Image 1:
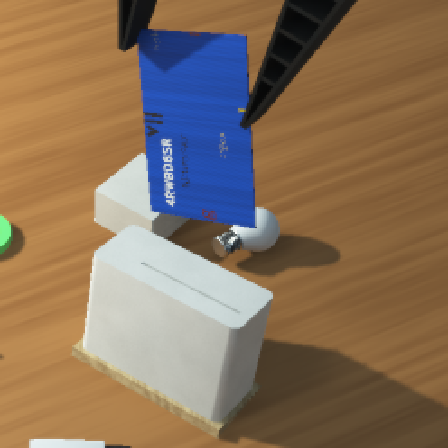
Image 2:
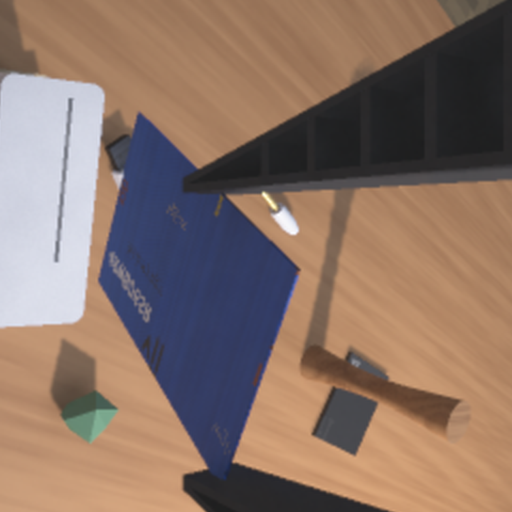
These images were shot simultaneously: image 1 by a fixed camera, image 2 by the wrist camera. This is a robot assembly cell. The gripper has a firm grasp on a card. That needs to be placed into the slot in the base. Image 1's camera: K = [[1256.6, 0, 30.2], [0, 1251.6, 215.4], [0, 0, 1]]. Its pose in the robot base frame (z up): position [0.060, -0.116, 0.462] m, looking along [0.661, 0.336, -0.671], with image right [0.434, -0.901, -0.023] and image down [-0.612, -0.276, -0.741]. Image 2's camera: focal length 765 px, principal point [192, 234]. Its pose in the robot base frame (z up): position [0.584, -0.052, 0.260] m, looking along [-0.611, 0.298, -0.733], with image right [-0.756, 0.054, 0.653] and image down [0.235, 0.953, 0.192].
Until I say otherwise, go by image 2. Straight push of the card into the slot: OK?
No. Tilt the card's back end 18 degrees toward the top of the picture, pivoting on its tip. Then slide it straight in.
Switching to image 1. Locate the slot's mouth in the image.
[190, 287]
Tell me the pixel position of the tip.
[202, 219]
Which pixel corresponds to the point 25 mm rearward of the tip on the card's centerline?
[198, 167]
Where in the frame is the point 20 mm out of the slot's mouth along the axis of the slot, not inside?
[196, 253]
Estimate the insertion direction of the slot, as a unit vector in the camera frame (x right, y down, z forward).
[-0.07, 0.81, 0.58]
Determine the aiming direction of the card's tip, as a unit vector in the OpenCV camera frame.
[0.11, 0.93, 0.35]
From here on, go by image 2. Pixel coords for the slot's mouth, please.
[63, 181]
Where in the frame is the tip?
[118, 200]
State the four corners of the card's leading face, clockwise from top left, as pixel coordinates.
[136, 116], [139, 116], [101, 276], [98, 276]
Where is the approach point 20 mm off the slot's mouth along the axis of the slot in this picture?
[89, 190]
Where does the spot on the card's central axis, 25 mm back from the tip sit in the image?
[148, 241]
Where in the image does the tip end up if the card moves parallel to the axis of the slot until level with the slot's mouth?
[63, 181]
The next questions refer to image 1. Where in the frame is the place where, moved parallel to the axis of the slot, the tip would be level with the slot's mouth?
[189, 287]
